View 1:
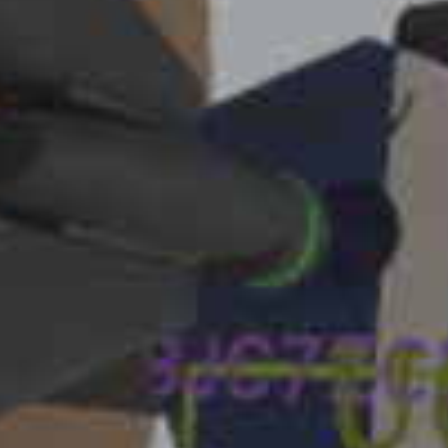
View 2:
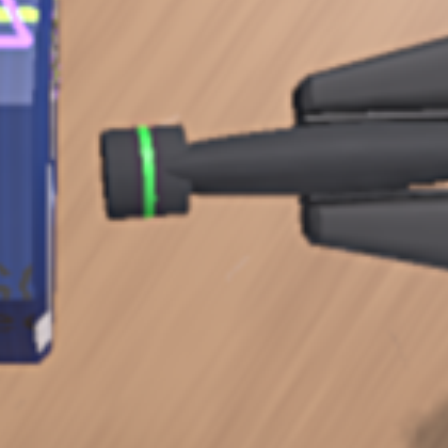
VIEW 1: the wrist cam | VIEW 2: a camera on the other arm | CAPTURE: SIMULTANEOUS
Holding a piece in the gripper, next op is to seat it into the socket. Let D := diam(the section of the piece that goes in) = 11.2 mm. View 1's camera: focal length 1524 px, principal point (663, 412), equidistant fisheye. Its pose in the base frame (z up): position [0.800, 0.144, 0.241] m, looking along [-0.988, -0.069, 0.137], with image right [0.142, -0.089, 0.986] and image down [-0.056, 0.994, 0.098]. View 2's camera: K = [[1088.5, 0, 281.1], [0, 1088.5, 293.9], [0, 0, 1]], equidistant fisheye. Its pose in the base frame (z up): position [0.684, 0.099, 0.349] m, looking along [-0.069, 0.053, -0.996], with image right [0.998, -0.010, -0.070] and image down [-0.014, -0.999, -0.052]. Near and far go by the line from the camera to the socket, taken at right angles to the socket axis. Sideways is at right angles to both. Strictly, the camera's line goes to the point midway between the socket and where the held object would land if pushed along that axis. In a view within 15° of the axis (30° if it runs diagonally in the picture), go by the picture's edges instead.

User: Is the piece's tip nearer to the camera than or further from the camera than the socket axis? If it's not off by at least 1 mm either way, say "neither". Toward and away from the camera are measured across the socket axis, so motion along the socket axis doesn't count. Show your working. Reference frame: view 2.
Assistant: View 2: leading end at (103, 175), socket at (52, 178)
View 1: leading end at (279, 232), socket at (345, 234)
Let g be the gap along the axis, d the offset away from view 2's camera, and s the offset downward in view 2
s ≈ -0.4 mm
In view 2 it looks 6.1 mm out along the axis: 1.0 g + 0.03 d = 6.1
In view 1 it looks 5.6 mm out along the axis: 0.37 g + 0.75 d + 0.54 s = 5.6
Solving: g = 6.0 mm, d = 4.8 mm
Final answer: further

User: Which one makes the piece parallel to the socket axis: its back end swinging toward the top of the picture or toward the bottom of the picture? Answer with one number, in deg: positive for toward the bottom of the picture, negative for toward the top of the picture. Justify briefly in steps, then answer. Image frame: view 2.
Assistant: Leading end at (103, 175)
30 mm back along its center line: (343, 158)
If it were straight, that would be at (346, 179)
The difference has a component of 20.6 px toward the top of the picture
At about 7.99 px/mm, that's 20.6 / 7.99 = 2.6 mm
Its back end leans asin(2.6 / 30) = 5° that way, so its leading end points toward the bottom of the picture
Final answer: 5

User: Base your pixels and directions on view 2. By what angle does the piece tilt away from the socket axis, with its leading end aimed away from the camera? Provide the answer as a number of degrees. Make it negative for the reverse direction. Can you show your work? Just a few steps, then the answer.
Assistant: Leading end at (103, 175)
30 mm back along its center line: (343, 158)
If it were straight, that would be at (346, 179)
The difference has a component of 2.3 px further from the camera
At about 1.92 px/mm, that's 2.3 / 1.92 = 1.2 mm
Its back end leans asin(1.2 / 30) = 2° that way, so its leading end points nearer to the camera
Final answer: -2
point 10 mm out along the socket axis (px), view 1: (312, 214)
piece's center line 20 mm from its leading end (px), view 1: (190, 208)
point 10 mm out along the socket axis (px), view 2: (138, 179)
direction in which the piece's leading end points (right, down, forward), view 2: [-0.97, 0.09, -0.21]
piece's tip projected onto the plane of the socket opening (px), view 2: (53, 175)
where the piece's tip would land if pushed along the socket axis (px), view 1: (300, 243)
